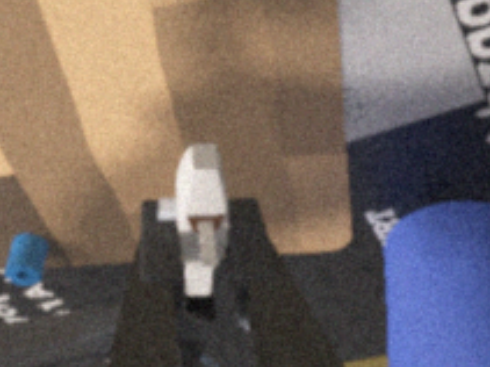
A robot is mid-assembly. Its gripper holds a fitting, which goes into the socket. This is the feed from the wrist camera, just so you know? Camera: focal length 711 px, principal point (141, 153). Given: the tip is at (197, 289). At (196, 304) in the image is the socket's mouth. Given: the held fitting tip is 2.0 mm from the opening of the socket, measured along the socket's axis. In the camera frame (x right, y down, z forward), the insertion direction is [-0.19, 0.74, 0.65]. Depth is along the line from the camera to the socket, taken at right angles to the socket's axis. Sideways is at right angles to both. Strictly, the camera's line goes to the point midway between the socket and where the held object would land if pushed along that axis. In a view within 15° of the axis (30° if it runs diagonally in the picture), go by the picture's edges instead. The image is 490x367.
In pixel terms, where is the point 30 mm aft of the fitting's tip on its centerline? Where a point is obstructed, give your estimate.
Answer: (203, 186)
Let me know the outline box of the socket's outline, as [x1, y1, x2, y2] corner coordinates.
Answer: [184, 293, 209, 315]
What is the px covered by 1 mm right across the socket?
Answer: 5.0
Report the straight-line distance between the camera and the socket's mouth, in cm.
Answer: 14.8 cm
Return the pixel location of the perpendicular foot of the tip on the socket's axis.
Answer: (199, 298)
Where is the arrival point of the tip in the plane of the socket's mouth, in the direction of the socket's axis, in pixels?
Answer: (195, 295)
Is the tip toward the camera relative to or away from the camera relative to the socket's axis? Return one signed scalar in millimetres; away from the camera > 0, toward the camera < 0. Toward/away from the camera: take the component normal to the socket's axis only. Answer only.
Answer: +1.9
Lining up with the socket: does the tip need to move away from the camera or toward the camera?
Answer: Toward
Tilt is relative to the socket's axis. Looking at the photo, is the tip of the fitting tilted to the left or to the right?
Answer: To the right.
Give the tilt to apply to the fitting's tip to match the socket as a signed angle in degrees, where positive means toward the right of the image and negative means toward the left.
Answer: -11°
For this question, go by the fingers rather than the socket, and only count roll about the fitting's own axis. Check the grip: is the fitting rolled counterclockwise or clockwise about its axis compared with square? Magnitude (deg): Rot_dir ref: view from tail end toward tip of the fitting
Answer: Hard to tell from this view: somewhere between 18 degrees clockwise and 13 degrees counterclockwise. A closer look or another angle would help.
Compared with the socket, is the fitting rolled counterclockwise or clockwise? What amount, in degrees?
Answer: Can't tell exactly from this view: somewhere between 12 degrees clockwise and 19 degrees counterclockwise. A closer look or another angle would help.
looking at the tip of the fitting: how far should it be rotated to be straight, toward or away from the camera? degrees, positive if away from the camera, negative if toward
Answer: -6°
